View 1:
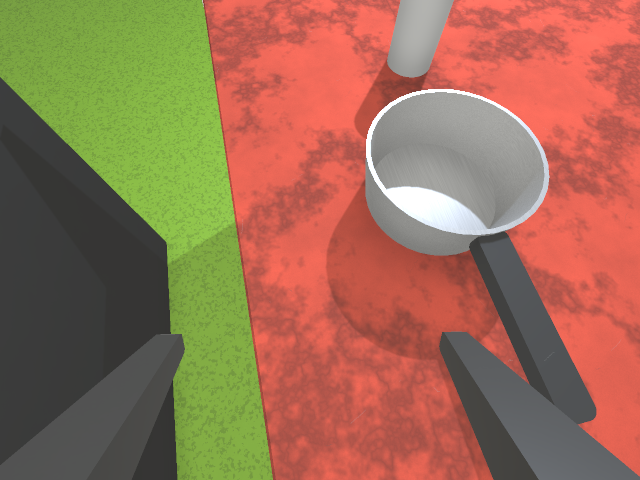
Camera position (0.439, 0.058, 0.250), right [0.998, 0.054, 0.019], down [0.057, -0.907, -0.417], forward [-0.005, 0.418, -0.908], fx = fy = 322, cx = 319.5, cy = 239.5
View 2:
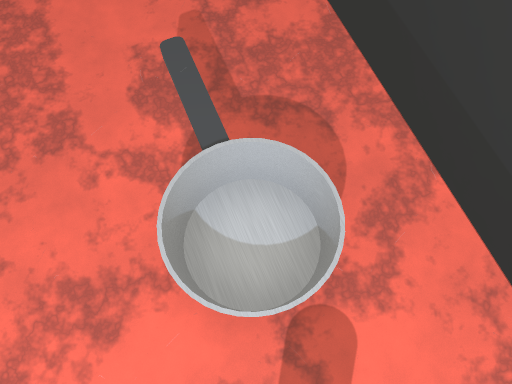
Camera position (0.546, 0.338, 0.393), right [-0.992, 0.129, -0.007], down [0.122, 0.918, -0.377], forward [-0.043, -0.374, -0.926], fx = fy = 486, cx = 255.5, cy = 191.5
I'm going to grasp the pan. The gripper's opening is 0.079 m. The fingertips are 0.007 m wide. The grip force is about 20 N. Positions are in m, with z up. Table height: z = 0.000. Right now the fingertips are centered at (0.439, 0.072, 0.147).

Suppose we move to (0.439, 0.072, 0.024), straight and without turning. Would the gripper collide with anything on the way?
No

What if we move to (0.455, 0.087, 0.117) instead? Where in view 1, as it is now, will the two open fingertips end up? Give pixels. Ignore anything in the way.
(259, 314) and (450, 312)

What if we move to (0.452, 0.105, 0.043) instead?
(276, 309) and (398, 308)
